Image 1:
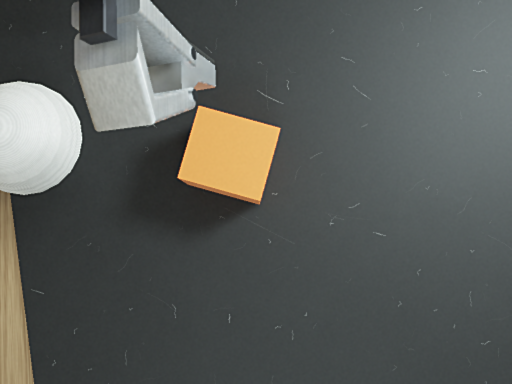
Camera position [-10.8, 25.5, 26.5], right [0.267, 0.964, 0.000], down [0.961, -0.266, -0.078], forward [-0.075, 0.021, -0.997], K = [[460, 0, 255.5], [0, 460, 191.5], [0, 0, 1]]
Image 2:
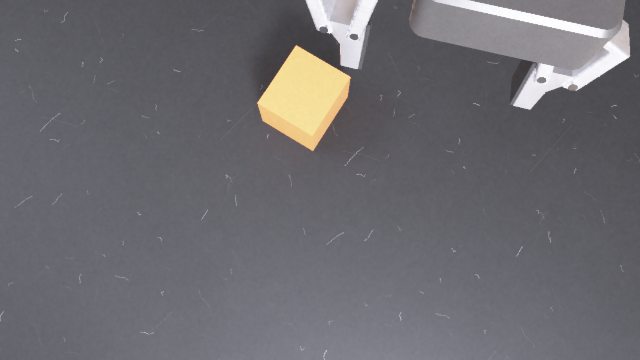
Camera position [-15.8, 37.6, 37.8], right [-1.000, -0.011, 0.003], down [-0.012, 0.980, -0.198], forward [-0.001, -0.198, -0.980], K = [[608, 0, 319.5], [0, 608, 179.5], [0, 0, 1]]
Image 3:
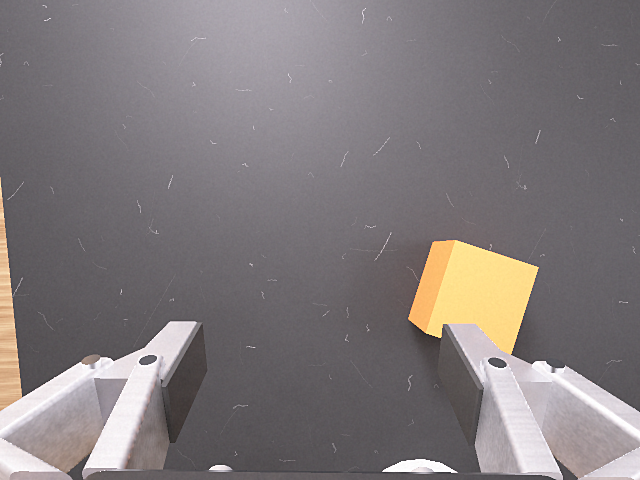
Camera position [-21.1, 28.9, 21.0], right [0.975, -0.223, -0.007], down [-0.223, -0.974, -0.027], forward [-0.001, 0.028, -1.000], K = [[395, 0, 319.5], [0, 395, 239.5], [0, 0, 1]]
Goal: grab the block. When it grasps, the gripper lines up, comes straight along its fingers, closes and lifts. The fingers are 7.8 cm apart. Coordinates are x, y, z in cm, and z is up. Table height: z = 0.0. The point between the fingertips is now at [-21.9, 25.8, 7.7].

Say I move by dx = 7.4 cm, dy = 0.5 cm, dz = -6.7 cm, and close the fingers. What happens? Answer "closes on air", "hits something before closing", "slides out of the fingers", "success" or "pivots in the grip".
success
